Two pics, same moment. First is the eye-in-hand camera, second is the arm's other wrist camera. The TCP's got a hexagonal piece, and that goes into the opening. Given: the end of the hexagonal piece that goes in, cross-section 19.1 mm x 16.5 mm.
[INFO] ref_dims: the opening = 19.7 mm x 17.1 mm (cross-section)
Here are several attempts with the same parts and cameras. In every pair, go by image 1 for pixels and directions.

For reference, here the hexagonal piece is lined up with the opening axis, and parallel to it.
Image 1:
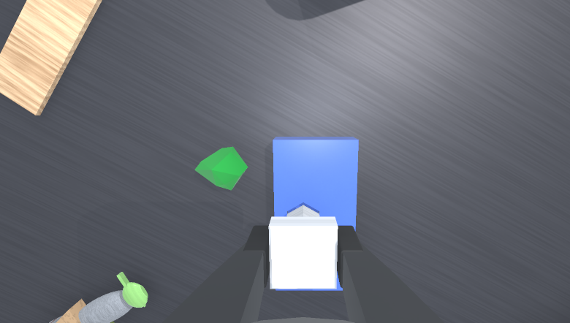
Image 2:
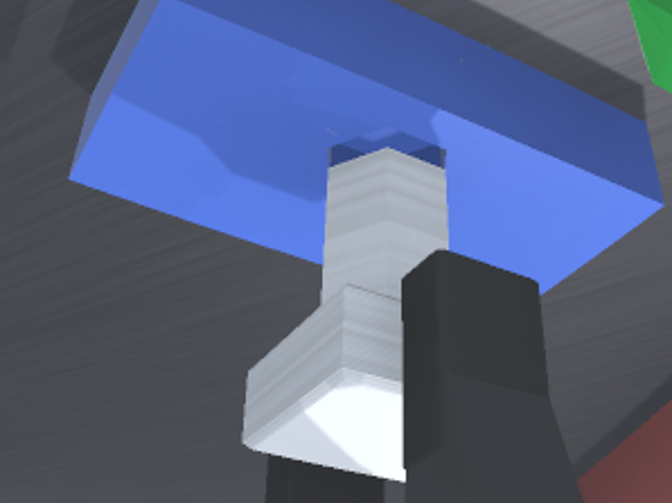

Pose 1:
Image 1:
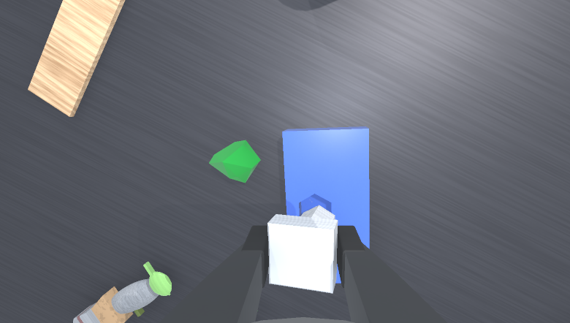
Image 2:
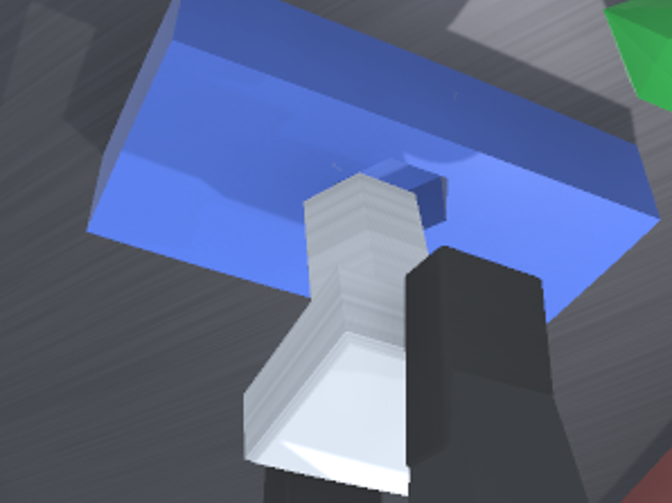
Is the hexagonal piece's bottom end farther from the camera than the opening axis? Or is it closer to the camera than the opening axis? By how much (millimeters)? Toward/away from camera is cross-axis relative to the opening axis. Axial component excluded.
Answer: 4 mm farther
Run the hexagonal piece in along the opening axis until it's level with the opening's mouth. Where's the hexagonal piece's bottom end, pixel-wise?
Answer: [319, 219]
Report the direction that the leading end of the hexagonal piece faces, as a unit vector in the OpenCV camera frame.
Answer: [0.25, -0.19, 0.95]
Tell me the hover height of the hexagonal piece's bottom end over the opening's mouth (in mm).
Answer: 4

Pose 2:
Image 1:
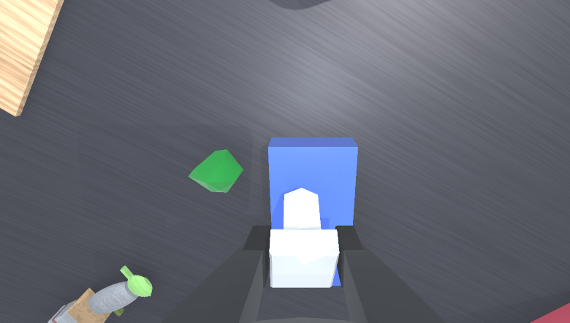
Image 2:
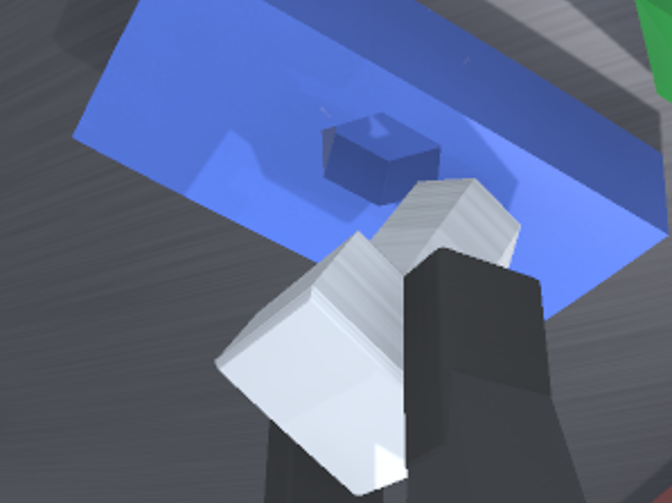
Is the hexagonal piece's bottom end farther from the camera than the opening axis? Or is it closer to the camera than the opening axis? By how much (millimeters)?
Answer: 15 mm closer
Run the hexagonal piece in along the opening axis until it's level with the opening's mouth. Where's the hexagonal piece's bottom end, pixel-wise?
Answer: [300, 197]
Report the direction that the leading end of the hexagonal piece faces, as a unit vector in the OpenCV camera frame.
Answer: [-0.03, -0.66, 0.75]
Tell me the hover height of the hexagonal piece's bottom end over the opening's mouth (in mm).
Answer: 4

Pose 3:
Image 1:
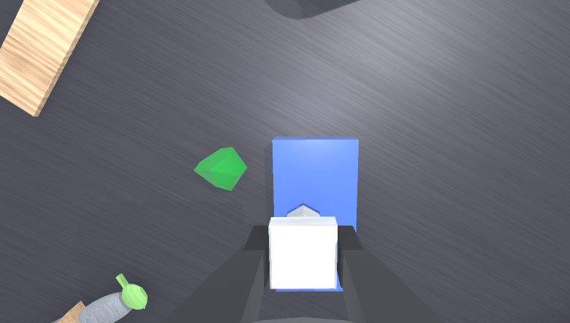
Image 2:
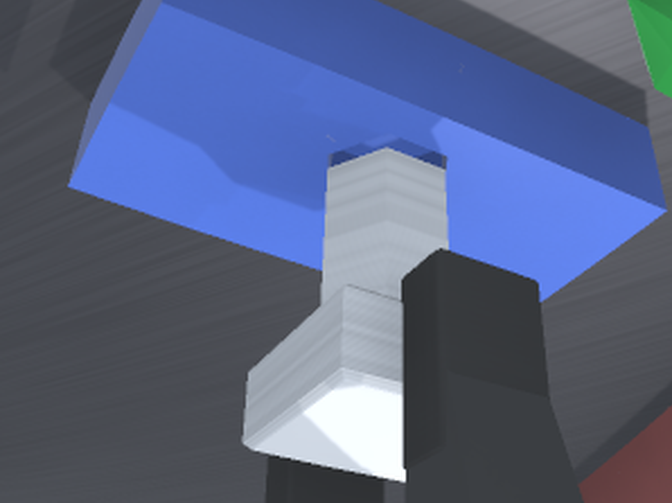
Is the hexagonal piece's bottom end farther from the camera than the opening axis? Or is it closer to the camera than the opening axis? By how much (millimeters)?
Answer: 0 mm
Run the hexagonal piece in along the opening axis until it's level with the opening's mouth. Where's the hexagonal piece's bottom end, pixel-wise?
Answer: [303, 221]
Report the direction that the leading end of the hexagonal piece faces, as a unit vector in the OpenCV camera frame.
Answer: [0.00, -0.18, 0.98]
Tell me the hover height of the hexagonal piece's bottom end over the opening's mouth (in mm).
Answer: 2
